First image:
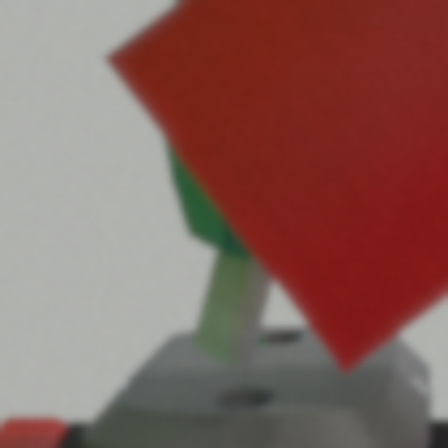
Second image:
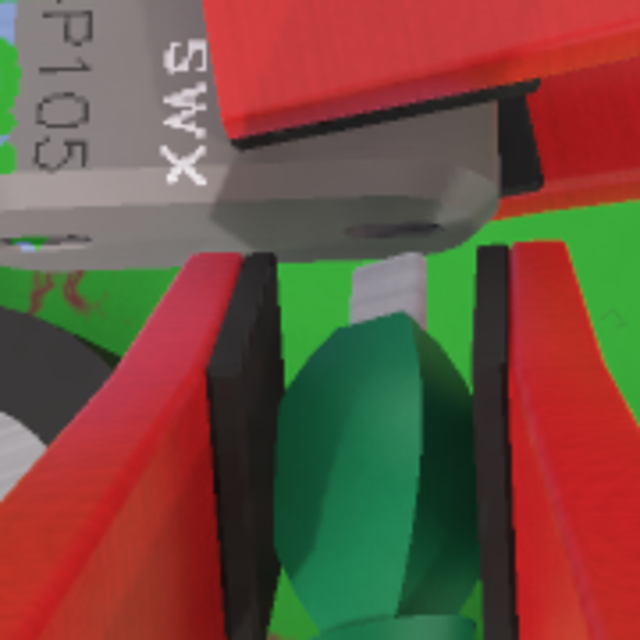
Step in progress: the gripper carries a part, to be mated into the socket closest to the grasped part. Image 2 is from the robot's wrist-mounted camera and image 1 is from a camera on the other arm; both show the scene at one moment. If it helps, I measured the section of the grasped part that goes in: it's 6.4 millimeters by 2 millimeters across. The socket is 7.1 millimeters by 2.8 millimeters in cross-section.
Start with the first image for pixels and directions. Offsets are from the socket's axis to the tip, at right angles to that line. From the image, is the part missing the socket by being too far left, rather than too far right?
Yes

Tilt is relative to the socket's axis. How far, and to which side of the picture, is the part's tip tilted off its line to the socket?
15° to the left

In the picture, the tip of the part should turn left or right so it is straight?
right
